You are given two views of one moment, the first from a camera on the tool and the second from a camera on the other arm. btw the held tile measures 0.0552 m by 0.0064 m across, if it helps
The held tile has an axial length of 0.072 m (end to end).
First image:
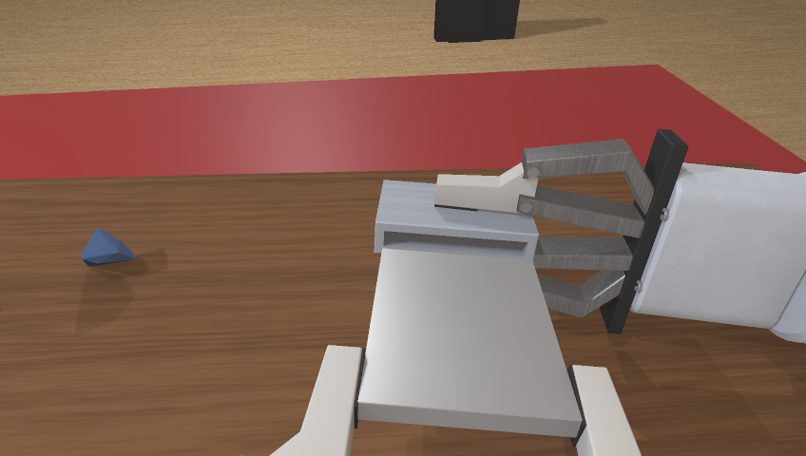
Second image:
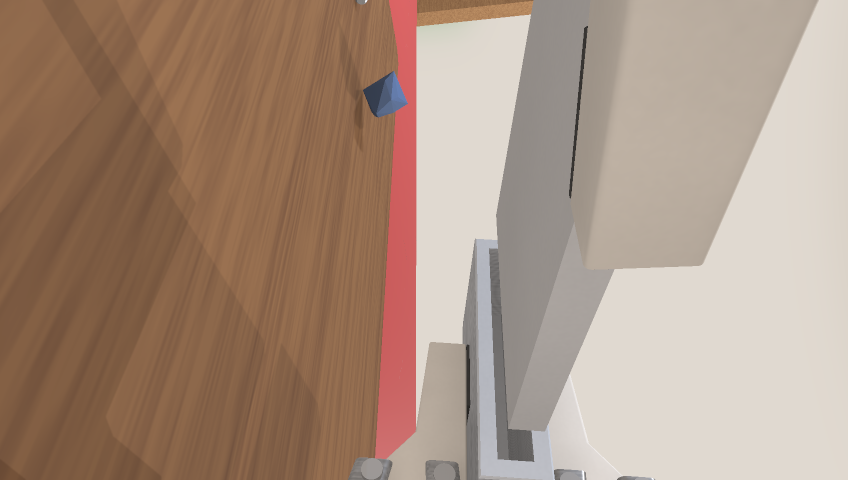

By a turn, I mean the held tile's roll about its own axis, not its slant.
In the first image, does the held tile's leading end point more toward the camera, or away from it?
away
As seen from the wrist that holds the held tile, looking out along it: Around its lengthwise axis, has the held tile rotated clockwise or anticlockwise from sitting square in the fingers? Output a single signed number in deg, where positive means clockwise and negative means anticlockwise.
0
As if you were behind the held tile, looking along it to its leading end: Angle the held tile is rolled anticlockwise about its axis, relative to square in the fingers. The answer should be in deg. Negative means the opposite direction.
0
